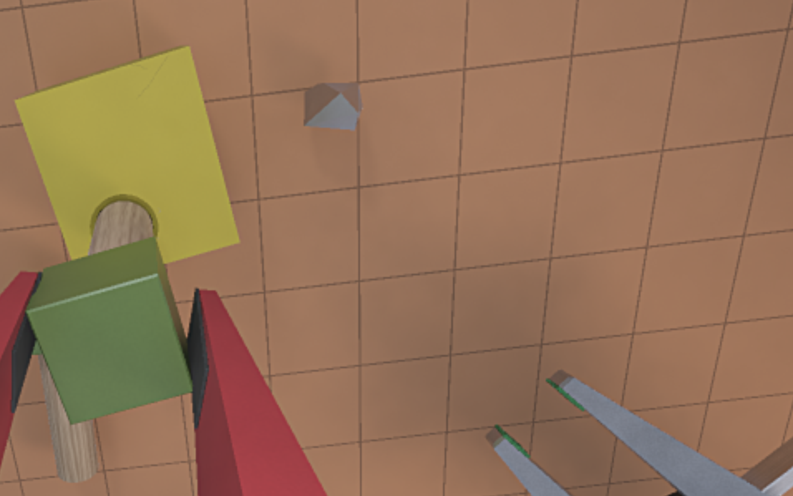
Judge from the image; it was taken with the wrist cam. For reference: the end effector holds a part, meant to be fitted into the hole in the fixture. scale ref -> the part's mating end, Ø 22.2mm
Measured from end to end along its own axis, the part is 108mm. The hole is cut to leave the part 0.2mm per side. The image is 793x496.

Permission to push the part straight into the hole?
Yes. It's lined up and straight, so guide it straight in.

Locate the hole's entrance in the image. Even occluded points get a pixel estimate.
[124, 228]

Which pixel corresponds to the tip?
[124, 229]

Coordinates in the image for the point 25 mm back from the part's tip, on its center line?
[122, 248]

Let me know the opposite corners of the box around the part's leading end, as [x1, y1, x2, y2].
[95, 201, 152, 256]

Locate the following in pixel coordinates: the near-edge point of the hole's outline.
[127, 199]

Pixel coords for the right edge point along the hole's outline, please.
[152, 231]

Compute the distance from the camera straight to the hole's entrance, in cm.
25.5 cm

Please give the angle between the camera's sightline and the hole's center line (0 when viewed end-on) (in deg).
15

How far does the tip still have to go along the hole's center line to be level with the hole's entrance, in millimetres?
2.9 mm

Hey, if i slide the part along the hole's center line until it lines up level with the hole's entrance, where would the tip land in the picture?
[124, 227]
